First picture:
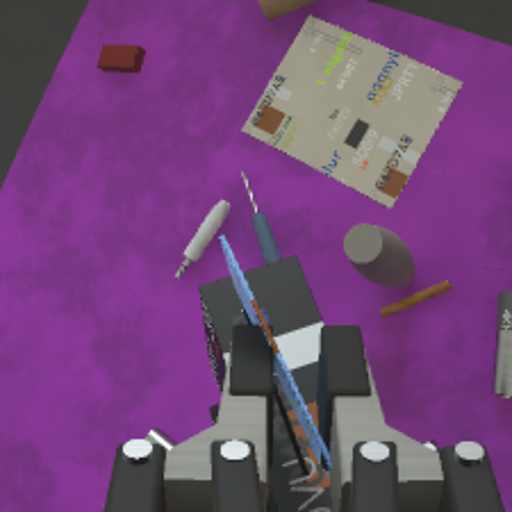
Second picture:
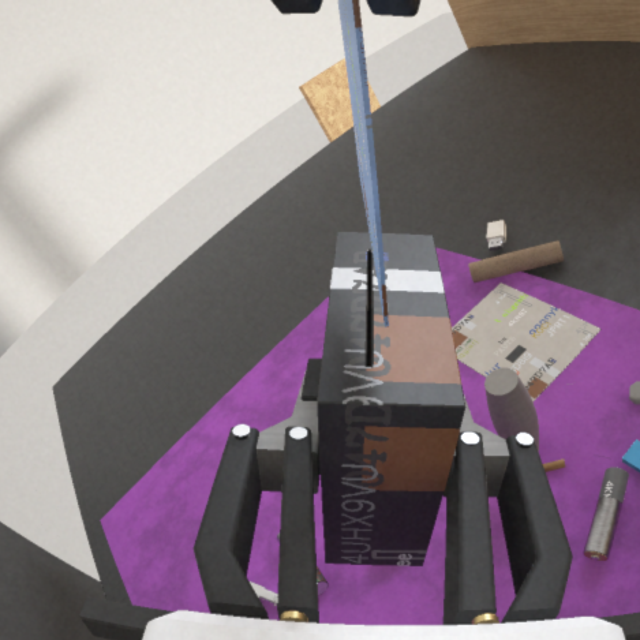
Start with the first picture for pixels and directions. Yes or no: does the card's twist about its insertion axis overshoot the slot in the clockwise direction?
No

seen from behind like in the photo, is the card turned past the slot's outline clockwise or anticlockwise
anticlockwise

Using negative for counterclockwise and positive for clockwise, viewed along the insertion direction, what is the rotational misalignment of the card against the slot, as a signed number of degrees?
-6°

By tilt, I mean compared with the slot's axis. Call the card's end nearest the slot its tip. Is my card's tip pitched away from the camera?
Yes.

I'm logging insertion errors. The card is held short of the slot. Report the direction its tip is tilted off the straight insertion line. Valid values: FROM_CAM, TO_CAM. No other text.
FROM_CAM

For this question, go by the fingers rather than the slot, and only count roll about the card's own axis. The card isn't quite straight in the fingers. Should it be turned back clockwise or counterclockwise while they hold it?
It should be turned back clockwise, 26 degrees.

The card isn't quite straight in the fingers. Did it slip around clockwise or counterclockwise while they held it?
It slipped around counterclockwise, 26 degrees.

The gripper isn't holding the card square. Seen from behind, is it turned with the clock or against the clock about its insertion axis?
It's turned against the clock.
